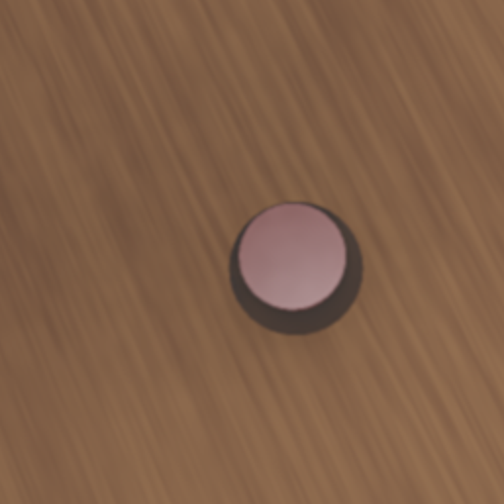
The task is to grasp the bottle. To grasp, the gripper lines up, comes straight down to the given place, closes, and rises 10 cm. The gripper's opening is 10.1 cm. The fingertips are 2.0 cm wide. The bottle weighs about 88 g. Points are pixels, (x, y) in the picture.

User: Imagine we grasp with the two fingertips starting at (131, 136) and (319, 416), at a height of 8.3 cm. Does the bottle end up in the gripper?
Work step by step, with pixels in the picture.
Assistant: Way in: clear.
The fingers overlap it by 1.8 cm from their tips.
They only catch its edge, so the first finger pushes it aside.
Answer: No
